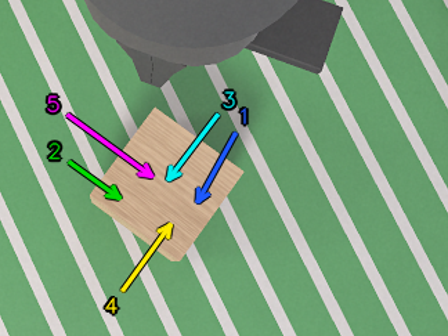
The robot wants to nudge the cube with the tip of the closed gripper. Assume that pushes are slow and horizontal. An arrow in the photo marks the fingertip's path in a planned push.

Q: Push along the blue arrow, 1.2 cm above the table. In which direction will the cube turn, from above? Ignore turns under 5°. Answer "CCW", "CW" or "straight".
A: CW
